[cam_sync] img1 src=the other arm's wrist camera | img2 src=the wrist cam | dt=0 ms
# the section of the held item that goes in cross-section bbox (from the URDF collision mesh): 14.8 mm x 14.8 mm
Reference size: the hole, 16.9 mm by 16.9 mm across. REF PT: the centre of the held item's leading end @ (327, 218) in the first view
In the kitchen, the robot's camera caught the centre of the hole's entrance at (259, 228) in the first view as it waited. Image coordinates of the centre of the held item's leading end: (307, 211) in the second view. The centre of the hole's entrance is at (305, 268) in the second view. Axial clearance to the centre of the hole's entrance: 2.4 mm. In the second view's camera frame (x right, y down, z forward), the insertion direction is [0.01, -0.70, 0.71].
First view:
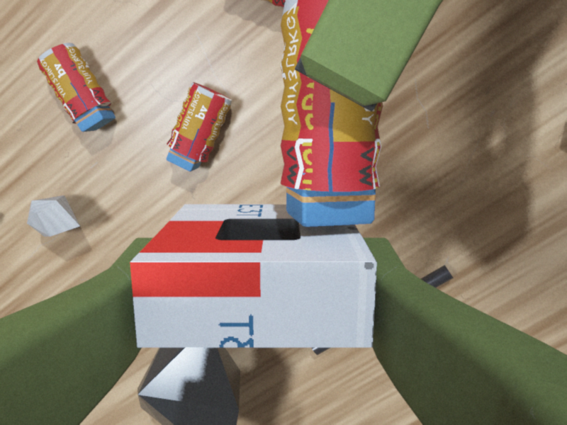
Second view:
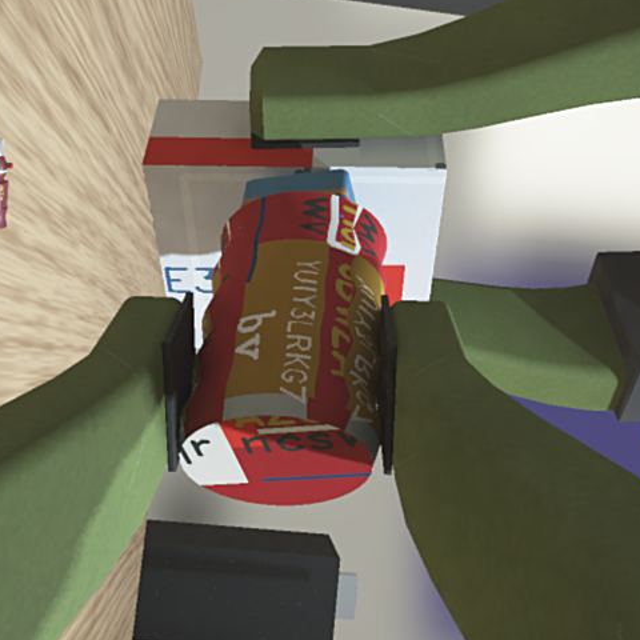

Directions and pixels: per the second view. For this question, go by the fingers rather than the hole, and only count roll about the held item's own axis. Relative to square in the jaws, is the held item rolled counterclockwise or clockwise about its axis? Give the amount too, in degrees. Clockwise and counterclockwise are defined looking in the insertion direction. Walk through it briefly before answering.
Across its tip, its midline runs from (261, 216) to (355, 205)
Square in the fingers, that would run from (259, 208) to (356, 213)
So it's rolled about 12° counterclockwise
Final answer: 12° counterclockwise
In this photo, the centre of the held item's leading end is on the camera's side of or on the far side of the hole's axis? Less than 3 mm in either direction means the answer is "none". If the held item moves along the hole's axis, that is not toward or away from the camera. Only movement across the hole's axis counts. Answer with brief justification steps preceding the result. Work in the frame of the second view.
The second view: tip at (307, 211), hole at (305, 268)
The first view: tip at (327, 218), hole at (259, 228)
Let g be the gap along the axis, d the offset away from the second view's camera, and s the offset to the right in the second view
s ≈ -0.1 mm
In the second view it looks -8.3 mm out along the axis: 0.72 g + 0.7 d = -8.3
In the first view it looks 14.2 mm across the axis (right is positive): -1.0 d - 0.09 s = 14.2
Solving: g = 2.3 mm, d = -14.2 mm
Final answer: Camera's side
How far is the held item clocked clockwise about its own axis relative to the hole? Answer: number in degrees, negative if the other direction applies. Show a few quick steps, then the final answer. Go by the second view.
Across its tip, its midline runs from (261, 216) to (355, 205)
Matched to the hole, that would run from (259, 208) to (356, 213)
So it's rolled about 12° counterclockwise
Final answer: -12
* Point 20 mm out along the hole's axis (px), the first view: (258, 132)
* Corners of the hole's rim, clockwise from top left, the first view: (224, 218), (298, 218), (301, 240), (213, 240)
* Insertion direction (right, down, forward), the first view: [0.00, 0.97, 0.24]
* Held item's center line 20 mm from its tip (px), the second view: (294, 314)
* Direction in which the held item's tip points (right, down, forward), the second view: [0.06, -0.70, 0.71]
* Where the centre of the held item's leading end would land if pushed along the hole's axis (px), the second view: (308, 200)
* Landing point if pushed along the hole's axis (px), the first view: (327, 229)
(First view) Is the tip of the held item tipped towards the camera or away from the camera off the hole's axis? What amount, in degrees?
3° towards
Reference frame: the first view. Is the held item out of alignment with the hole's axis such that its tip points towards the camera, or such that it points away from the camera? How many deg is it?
3° towards
